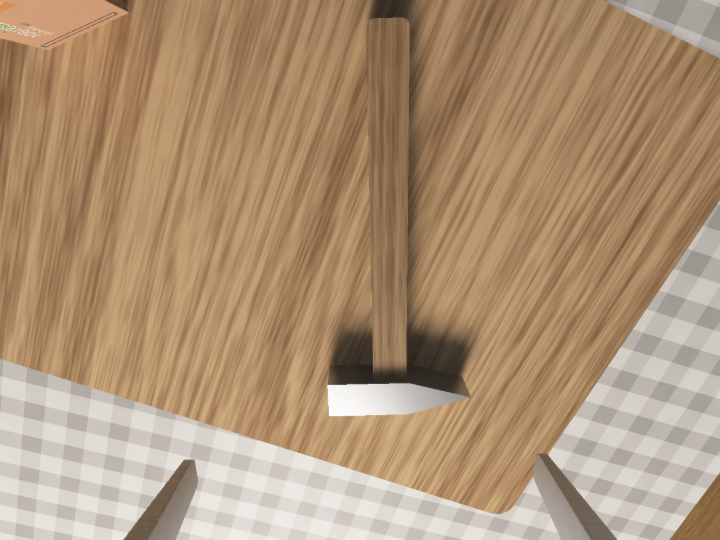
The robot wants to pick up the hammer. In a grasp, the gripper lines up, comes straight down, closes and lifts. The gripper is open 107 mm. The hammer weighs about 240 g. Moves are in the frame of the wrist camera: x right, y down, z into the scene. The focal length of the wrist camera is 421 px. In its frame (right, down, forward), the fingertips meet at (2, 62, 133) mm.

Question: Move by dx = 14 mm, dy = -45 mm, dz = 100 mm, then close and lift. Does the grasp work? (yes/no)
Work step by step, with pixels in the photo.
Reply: Open fingertips: (291, 302) and (484, 299)
Their height above the table: 5 mm
Way in: clear.
The fingers overlap it by 10 mm from their tips.
Width at the pads: 17 mm
Once gripped, the pads press on it head-on.
Weight: about 240 g
Center of mass: (384, 369), 41 mm horizontally from the middle of where it's gripped
The pads can hold that.
Answer: yes
